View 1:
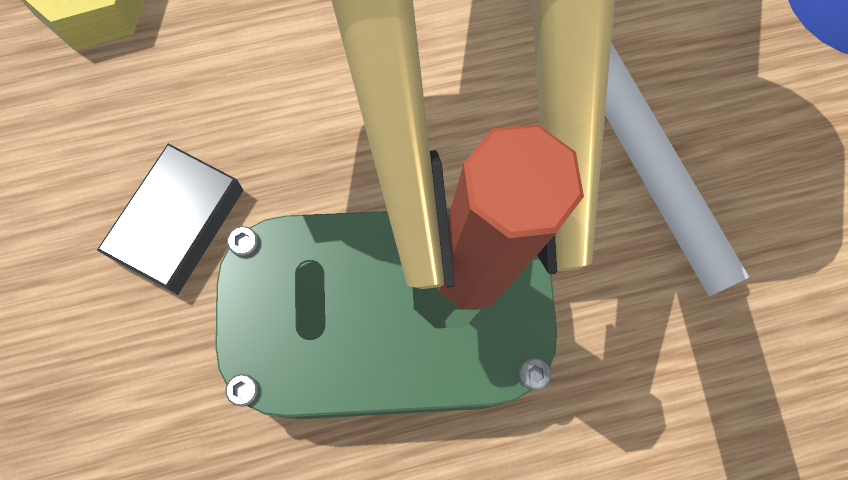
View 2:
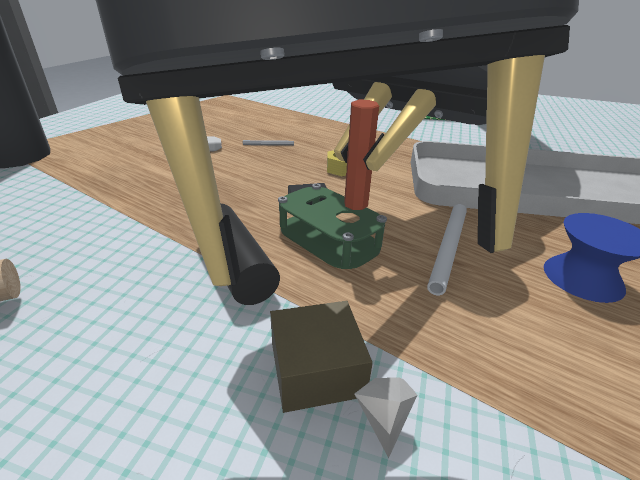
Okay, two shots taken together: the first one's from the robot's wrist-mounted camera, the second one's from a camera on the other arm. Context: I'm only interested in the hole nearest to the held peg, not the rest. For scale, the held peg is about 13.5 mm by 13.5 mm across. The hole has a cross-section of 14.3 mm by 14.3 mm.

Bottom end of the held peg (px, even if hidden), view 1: [471, 274]
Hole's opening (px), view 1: [448, 292]
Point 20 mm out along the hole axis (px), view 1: [455, 271]
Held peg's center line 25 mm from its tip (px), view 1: [488, 244]
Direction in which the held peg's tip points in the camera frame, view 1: [-0.04, 0.23, 0.97]
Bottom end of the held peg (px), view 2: [356, 204]
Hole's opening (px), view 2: [348, 216]
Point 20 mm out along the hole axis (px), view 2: [350, 186]
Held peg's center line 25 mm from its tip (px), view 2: [359, 165]
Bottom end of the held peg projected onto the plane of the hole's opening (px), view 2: [354, 218]
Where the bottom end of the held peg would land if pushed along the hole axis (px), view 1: [467, 283]
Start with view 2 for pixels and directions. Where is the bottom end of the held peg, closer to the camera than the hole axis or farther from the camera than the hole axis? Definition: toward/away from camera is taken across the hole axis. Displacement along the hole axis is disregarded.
Closer
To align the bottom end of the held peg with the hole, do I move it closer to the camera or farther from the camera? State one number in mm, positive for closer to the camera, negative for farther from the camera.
-1.2
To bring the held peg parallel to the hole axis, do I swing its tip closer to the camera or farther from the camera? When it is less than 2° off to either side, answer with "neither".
neither
